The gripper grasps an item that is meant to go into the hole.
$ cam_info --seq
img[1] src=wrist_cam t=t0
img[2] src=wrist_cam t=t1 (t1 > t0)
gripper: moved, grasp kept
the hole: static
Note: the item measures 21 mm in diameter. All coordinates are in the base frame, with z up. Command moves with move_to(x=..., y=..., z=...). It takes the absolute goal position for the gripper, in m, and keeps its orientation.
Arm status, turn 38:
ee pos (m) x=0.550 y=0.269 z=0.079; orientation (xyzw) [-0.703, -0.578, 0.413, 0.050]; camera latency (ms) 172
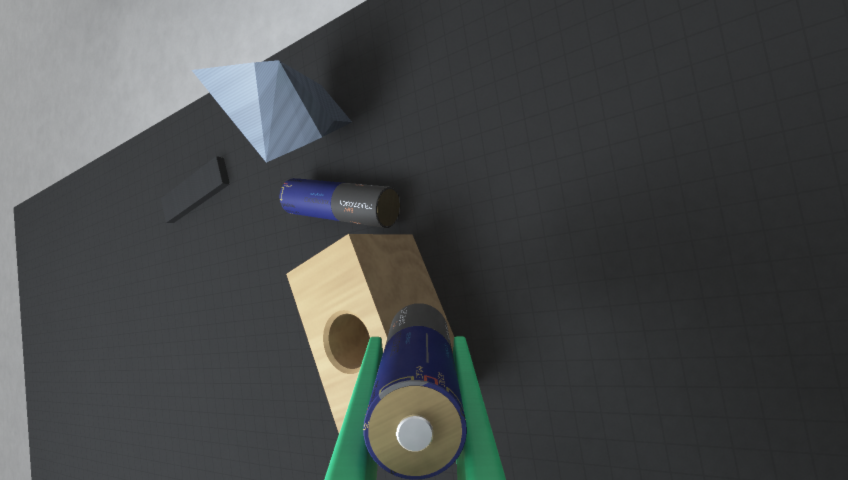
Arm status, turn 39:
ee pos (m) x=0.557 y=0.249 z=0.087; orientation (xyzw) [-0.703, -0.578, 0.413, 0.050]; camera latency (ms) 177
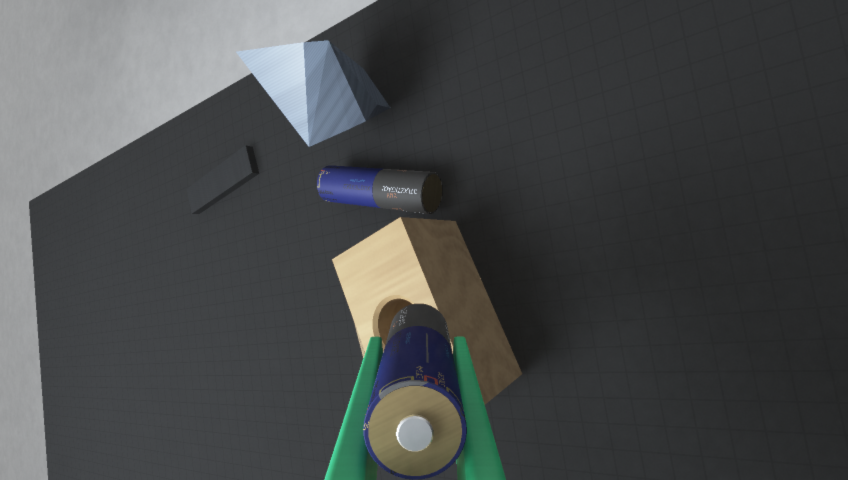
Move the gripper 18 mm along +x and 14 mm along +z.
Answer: move_to(x=0.575, y=0.249, z=0.101)
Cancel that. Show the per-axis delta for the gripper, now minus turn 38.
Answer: x=0.007 y=-0.020 z=0.008
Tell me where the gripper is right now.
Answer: x=0.557 y=0.249 z=0.087
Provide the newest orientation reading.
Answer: [-0.703, -0.578, 0.413, 0.050]
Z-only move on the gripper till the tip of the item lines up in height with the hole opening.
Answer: move_to(x=0.557, y=0.249, z=0.073)
